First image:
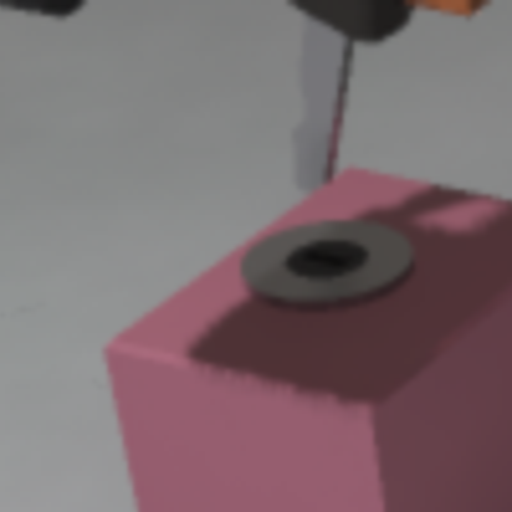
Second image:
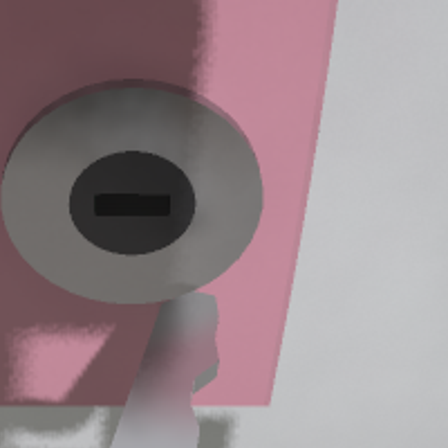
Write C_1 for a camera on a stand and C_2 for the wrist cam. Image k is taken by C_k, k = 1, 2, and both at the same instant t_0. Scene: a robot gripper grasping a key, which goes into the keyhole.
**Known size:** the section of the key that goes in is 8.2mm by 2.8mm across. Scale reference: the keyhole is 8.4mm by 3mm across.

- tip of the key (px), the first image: [306, 187]
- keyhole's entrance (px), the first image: [326, 259]
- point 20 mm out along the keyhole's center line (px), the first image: [309, 144]
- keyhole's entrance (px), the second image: [132, 205]
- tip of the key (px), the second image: [203, 302]
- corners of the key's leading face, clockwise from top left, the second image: [193, 290], [215, 295], [212, 313], [191, 308]
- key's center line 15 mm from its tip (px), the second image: [171, 404]
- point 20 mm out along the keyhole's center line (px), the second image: [136, 325]
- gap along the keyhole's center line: 8.0 mm
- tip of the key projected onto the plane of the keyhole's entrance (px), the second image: [197, 257]
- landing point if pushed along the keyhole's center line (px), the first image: [313, 232]

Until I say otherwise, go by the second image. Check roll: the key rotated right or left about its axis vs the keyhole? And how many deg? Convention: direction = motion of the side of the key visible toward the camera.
right, 2 deg

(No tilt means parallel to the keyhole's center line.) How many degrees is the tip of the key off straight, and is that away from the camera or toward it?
2°, toward the camera

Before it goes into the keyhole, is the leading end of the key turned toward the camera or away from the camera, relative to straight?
toward

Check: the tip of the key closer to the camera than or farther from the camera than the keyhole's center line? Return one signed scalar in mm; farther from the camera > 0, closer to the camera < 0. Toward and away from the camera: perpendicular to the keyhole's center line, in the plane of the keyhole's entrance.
+8.2

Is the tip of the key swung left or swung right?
It's swung right.

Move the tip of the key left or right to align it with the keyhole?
left

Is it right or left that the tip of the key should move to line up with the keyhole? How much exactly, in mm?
left, 7.0 mm
